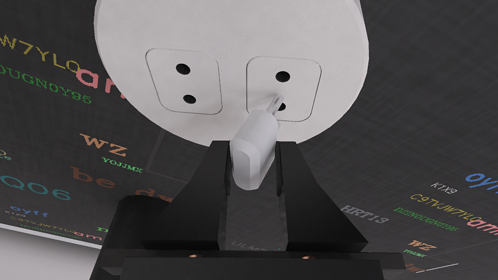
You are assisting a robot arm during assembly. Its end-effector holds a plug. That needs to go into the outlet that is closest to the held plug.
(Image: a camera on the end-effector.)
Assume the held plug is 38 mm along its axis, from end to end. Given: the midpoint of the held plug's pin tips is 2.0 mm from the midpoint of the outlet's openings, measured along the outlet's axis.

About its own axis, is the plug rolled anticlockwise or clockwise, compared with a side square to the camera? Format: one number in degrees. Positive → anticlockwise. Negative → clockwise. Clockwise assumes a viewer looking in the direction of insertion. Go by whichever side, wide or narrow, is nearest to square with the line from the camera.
17

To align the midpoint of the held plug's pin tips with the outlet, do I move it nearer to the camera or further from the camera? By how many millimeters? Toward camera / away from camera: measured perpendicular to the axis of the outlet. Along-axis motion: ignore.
Nearer, 10.4 mm

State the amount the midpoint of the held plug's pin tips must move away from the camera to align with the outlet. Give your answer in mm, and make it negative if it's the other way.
-10.4

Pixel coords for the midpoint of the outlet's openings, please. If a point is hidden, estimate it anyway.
[280, 92]

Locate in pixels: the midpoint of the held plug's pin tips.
[278, 110]

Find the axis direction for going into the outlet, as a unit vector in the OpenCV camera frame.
[0.10, -0.79, 0.60]

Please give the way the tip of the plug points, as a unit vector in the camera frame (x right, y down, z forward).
[0.45, -0.71, 0.55]

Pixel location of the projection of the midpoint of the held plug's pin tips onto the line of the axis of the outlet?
[280, 95]

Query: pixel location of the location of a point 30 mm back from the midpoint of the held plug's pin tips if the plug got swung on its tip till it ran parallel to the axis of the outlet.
[275, 163]

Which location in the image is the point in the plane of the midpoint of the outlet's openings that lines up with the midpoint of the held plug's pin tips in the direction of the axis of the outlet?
[278, 107]
